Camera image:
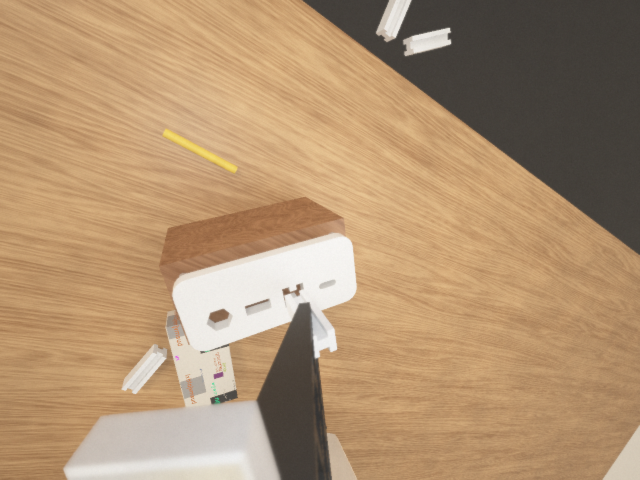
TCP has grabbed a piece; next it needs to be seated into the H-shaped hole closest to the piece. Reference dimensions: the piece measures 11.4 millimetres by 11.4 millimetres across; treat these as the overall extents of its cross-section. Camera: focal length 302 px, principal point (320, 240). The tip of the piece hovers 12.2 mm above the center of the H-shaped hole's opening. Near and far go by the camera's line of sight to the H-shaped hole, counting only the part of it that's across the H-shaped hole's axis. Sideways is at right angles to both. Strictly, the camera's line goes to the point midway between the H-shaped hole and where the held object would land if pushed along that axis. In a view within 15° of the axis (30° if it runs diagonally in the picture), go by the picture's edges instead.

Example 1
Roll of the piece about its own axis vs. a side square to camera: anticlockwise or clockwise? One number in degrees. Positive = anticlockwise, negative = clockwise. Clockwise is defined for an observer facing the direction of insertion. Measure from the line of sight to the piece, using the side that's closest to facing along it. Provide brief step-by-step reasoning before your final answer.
Across its tip, its midline runs from (286, 304) to (306, 297)
Square to the camera, that would run from (287, 307) to (305, 295)
So it's rolled about 18° clockwise
Answer: -18
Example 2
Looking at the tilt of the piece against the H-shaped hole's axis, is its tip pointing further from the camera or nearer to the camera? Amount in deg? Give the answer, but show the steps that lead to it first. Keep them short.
If it were straight, the piece would be seen about 35° from end-on
It's seen about 35° from end-on
Its tail end leans 35 - 35 = 0°
Answer: 0 deg
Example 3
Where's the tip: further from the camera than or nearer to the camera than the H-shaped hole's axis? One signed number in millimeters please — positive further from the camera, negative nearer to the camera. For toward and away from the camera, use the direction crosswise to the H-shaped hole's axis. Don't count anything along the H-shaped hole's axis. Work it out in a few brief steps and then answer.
Tip at (296, 301), H-shaped hole at (294, 295)
Gap along the axis ≈ 12.2 mm
Pushed straight in, it lands at (289, 290)
Its miss has a component of 6.0 px nearer to the camera
Scale that way ≈ 1.48 px/mm
Offset = 6.0 / 1.48 = 4.1 mm
Answer: -4.1
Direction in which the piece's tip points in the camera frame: [-0.38, -0.31, 0.87]
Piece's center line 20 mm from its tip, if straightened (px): (309, 322)
